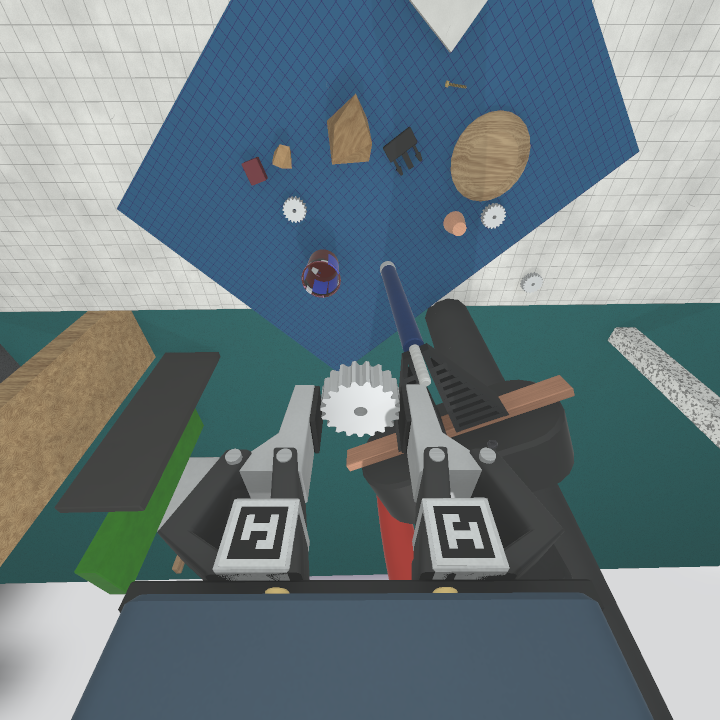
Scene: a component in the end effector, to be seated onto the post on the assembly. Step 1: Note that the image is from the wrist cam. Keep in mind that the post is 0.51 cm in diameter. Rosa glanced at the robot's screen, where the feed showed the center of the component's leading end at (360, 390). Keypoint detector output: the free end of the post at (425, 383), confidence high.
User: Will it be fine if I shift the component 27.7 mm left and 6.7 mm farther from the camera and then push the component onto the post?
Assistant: No. That move goes the wrong way. Tilt the component's rear end 4° right, pivoting on its leading end. Shift the component 27.7 mm right and 6.7 mm farther from the camera. Then slide it straight on.
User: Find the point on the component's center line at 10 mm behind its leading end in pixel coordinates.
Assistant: (360, 407)
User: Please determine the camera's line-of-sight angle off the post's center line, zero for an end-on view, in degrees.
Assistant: 45°
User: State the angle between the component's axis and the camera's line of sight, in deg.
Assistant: 44°
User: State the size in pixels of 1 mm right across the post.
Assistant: 2.3
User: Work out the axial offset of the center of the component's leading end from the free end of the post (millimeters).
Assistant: 2.6 mm
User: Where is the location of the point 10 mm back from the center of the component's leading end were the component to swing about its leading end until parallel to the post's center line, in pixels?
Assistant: (362, 407)
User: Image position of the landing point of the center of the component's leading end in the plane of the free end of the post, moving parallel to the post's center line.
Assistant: (360, 385)
